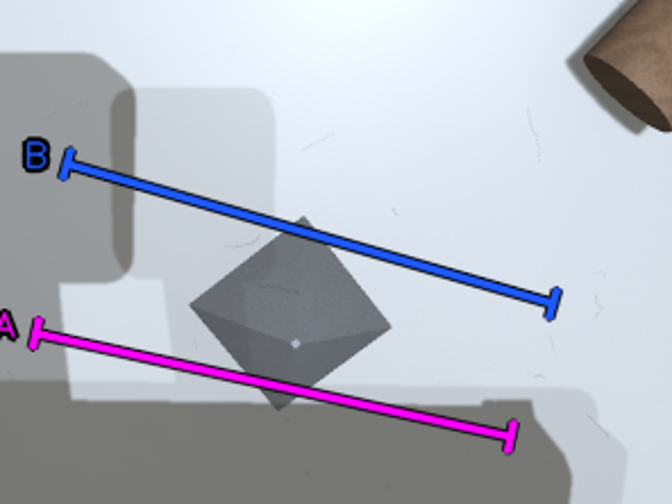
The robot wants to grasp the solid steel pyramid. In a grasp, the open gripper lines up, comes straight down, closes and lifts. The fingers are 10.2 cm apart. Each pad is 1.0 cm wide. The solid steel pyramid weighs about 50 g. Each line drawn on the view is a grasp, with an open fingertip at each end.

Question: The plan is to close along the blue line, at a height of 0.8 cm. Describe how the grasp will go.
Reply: The fingers miss it, and close on air.
